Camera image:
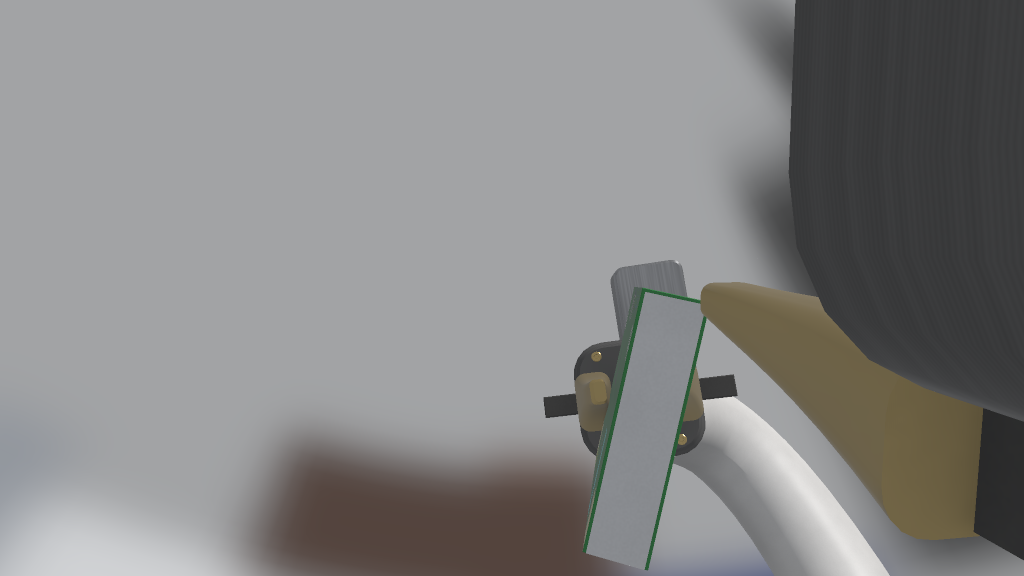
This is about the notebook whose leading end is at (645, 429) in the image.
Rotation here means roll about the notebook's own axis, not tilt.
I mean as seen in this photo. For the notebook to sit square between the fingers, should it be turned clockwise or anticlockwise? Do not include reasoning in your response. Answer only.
anticlockwise
